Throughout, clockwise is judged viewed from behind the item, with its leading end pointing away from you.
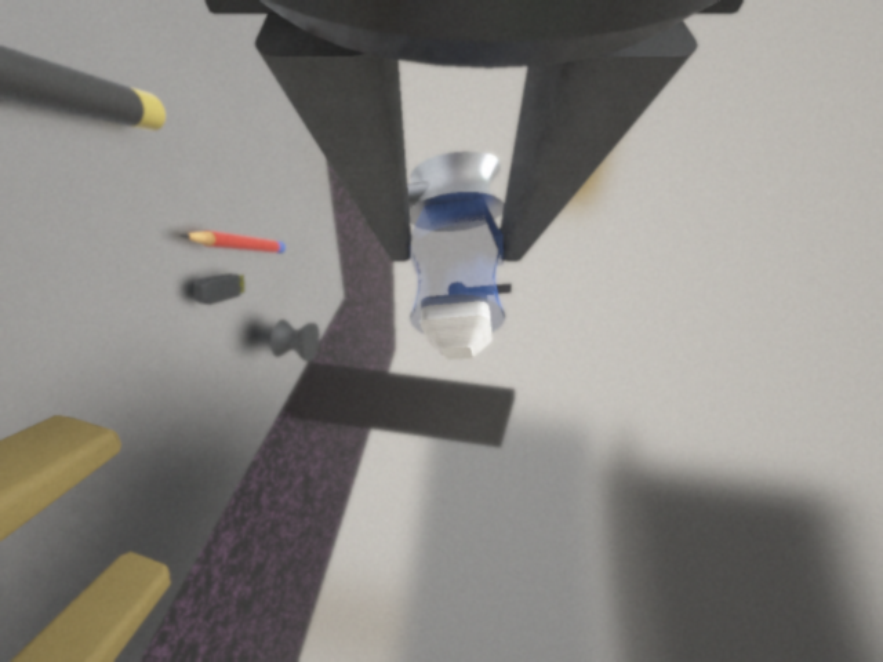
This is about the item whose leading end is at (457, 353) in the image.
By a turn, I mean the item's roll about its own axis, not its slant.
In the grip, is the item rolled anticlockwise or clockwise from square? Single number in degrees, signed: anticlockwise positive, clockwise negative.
-10
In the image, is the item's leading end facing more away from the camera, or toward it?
toward
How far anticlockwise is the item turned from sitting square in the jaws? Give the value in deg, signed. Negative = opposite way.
-10
